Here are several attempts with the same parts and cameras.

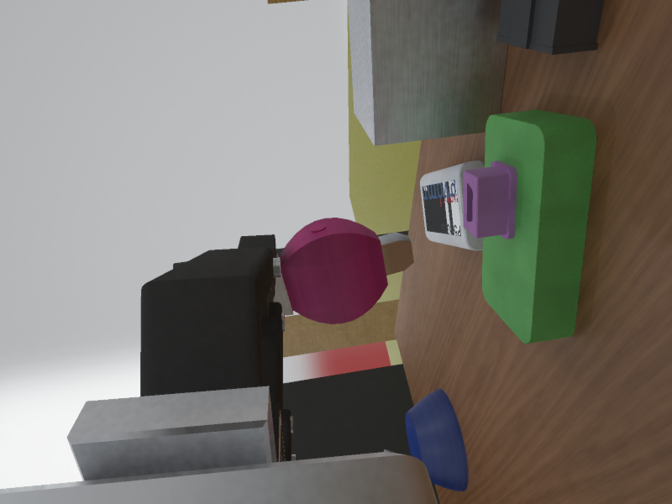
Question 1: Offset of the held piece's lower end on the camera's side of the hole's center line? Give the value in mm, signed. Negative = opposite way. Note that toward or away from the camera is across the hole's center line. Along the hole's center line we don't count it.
13.0
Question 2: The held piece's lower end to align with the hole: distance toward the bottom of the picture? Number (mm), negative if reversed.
-14.1
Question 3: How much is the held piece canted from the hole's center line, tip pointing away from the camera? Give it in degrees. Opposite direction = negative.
0
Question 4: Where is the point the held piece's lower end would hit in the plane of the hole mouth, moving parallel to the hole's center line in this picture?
[487, 239]

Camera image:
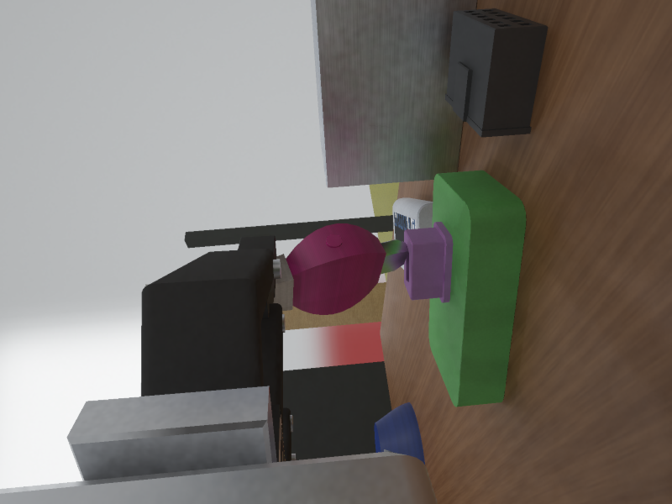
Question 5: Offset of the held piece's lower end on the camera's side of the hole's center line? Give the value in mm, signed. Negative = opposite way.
0.7
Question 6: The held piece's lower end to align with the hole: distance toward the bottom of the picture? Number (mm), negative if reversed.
4.1
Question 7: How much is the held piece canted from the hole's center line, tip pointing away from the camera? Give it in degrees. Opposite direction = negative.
15
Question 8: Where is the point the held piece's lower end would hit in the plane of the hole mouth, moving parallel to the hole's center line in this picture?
[406, 254]

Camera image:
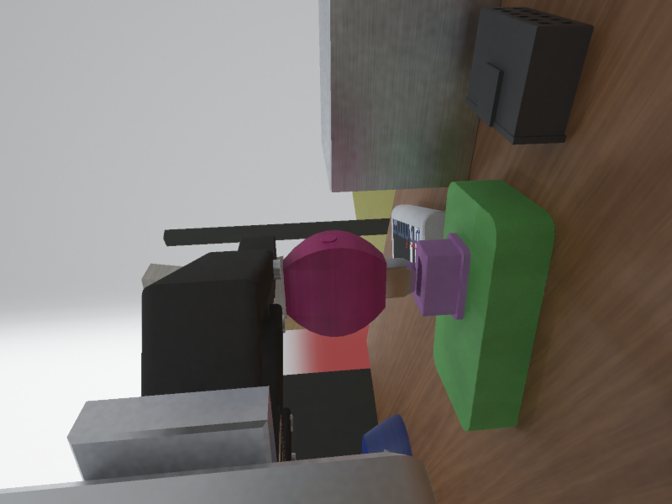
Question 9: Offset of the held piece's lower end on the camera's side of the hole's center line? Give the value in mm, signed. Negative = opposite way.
0.0
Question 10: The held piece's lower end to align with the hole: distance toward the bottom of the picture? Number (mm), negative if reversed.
0.0
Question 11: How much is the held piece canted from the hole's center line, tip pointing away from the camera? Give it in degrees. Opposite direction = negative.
0
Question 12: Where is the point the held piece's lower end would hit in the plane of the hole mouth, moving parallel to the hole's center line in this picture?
[419, 278]

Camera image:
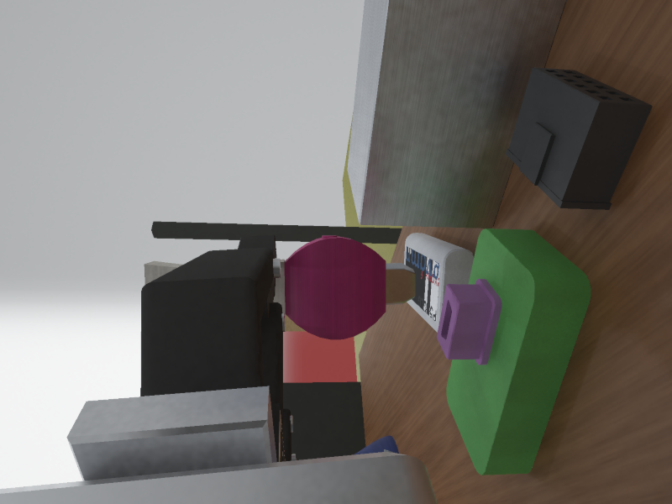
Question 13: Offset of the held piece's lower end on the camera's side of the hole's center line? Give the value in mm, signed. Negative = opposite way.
1.5
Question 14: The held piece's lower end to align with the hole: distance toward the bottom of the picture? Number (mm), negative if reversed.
13.3
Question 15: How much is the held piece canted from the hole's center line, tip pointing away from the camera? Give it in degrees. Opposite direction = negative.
-1
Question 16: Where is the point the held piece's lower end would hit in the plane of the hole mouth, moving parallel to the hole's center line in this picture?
[447, 284]

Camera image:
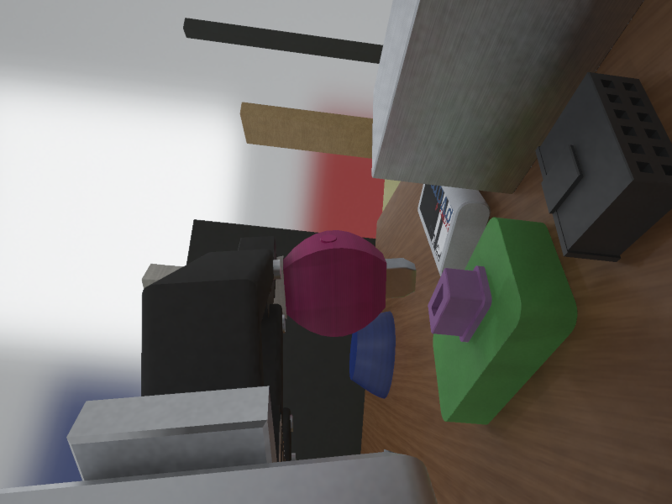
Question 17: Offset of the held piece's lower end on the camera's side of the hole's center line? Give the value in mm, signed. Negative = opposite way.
8.5
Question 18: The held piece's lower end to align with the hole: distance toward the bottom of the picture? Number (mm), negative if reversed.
7.4
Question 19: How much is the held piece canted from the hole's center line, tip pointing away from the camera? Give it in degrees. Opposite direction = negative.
0
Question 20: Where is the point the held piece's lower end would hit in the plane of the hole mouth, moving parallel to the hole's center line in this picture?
[446, 282]

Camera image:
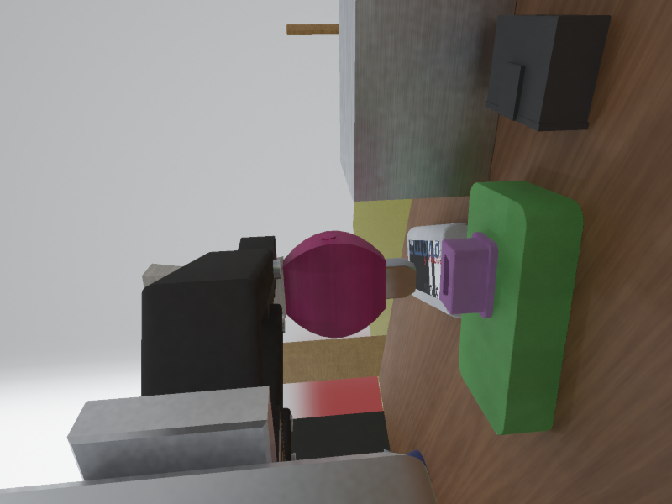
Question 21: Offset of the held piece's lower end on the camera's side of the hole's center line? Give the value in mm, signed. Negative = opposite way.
0.1
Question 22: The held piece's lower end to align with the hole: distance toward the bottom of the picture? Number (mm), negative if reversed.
-0.1
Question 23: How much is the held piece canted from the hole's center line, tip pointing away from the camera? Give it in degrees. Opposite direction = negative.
0
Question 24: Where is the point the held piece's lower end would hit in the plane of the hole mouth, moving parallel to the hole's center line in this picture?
[446, 277]

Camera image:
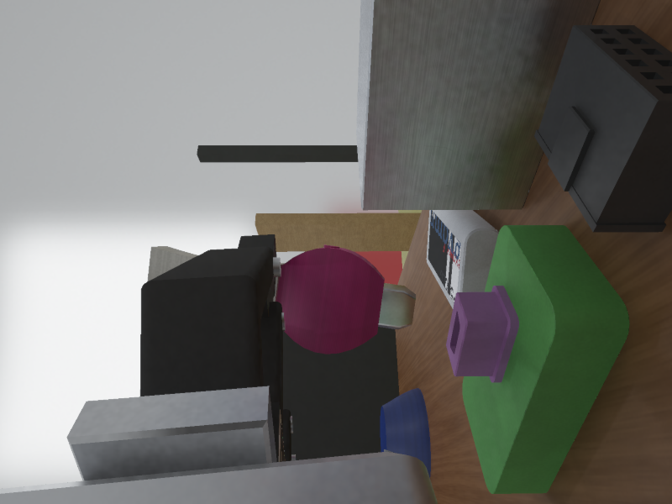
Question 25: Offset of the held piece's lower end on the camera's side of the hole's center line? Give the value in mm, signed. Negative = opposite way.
-9.2
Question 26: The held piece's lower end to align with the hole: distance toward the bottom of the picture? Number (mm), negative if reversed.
7.9
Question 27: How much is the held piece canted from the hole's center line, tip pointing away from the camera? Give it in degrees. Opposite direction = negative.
-5
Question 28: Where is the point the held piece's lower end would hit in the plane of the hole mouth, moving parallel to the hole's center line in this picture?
[447, 310]

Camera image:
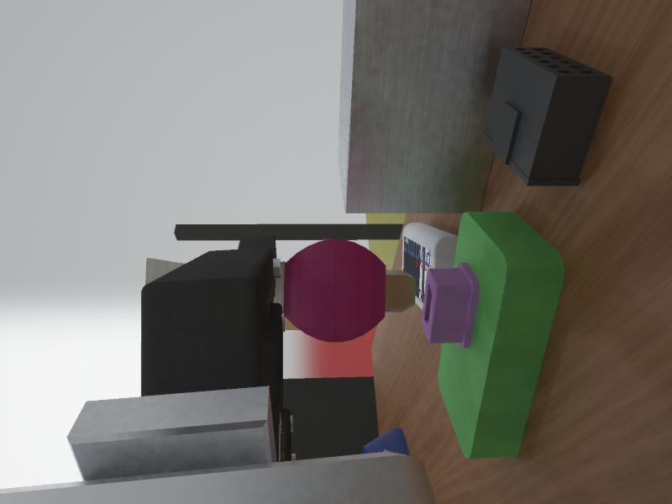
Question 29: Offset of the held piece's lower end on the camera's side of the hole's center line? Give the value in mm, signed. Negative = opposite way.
3.0
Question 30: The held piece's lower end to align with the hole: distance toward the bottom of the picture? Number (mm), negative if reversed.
5.2
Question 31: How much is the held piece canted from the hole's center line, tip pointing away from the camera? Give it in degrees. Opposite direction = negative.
1
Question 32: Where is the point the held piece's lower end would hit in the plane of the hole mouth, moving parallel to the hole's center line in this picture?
[429, 291]
